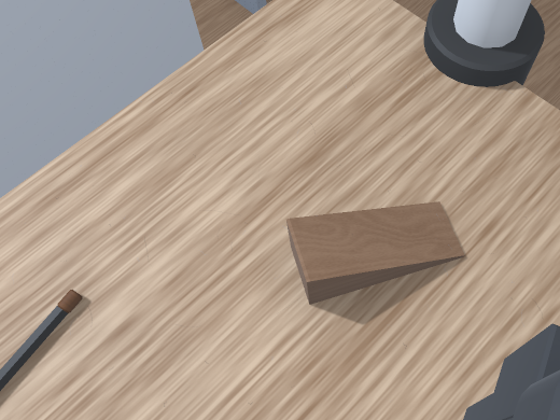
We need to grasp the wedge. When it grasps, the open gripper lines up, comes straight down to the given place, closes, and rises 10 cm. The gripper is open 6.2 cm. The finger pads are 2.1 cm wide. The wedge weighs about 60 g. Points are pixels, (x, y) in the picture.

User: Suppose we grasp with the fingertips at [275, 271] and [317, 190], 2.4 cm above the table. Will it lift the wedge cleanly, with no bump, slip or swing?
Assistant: No
